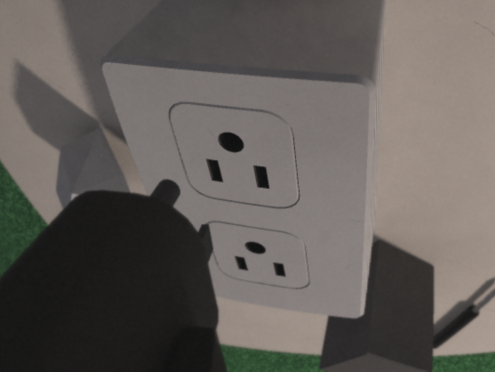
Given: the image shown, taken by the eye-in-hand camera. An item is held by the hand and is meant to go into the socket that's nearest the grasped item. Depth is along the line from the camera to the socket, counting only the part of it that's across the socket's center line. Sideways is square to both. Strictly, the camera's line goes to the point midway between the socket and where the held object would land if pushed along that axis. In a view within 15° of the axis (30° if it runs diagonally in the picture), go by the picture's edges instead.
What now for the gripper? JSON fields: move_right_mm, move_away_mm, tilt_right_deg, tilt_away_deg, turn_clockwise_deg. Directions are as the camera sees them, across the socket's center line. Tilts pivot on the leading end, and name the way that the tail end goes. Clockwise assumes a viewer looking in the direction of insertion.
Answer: {"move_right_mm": 7.0, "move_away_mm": 4.9, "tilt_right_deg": 1, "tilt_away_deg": 20, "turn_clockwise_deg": 2}
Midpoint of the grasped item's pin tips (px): (174, 213)
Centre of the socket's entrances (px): (234, 159)
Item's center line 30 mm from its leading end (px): (119, 313)
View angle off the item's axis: 38.4°
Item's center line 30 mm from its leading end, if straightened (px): (113, 340)
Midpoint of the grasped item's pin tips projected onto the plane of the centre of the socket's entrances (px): (214, 135)
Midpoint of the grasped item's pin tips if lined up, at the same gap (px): (200, 238)
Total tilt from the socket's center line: 20.2°
